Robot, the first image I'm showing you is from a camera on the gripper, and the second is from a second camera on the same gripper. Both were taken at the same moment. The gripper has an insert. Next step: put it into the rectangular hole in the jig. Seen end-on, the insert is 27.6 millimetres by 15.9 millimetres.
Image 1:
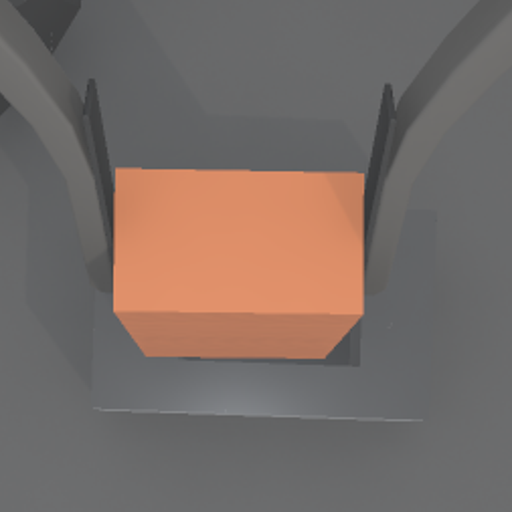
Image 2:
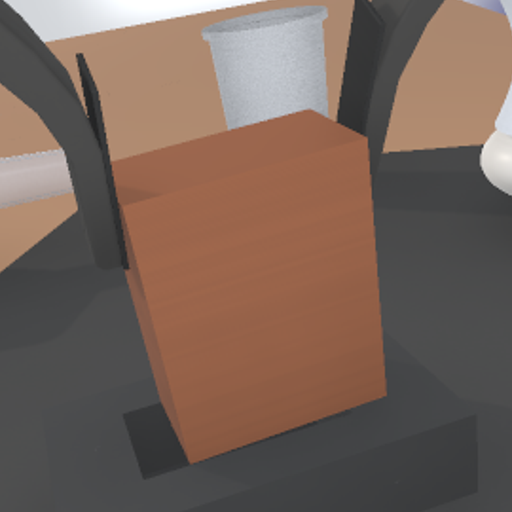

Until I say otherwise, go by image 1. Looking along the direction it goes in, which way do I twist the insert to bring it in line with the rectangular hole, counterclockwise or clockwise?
Twist it 2° clockwise.

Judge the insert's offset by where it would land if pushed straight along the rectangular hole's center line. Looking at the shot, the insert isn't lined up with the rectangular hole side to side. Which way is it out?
Left

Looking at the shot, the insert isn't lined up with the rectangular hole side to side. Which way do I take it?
Right

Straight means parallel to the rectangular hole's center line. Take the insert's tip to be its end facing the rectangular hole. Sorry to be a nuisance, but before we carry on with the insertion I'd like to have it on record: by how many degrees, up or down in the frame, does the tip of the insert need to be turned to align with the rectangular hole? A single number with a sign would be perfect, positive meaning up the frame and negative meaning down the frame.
+3°

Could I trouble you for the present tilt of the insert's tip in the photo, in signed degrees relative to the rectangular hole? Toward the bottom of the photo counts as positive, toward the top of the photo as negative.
+3°

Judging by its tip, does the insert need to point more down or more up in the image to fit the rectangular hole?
up
